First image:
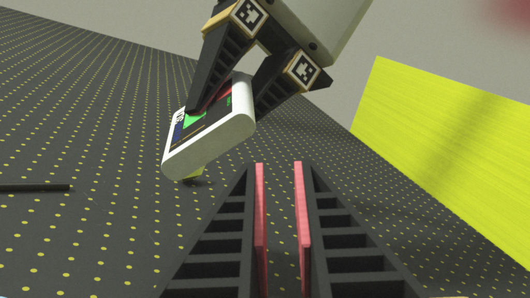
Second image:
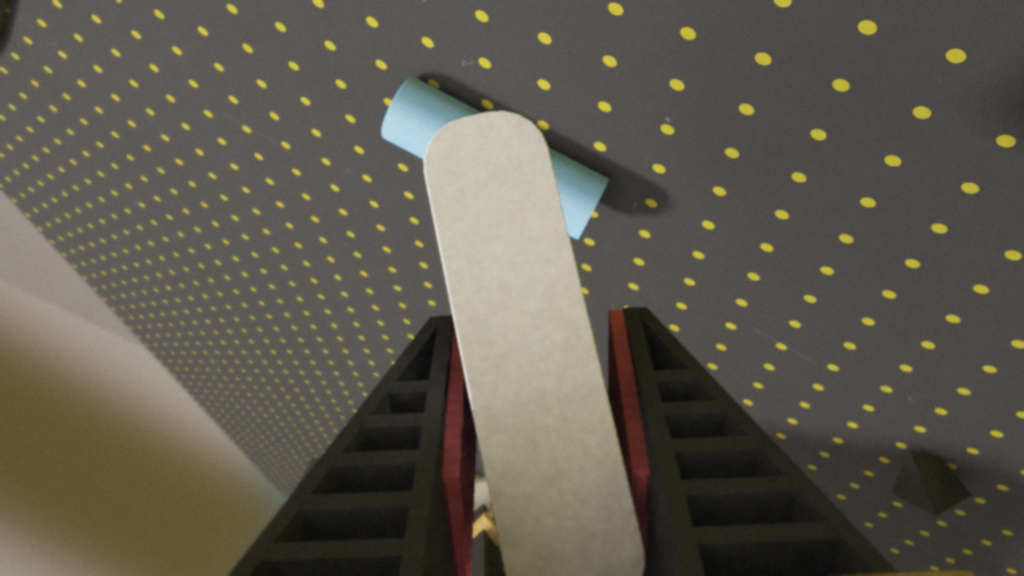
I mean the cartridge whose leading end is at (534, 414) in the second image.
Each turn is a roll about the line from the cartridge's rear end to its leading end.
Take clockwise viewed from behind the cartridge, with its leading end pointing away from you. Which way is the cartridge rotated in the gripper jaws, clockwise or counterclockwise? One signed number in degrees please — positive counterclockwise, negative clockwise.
+10
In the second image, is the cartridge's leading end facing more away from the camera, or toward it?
Away
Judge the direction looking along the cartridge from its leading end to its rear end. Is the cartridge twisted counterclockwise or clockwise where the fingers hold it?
Clockwise
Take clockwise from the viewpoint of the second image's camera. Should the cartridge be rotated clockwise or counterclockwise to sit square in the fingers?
Clockwise
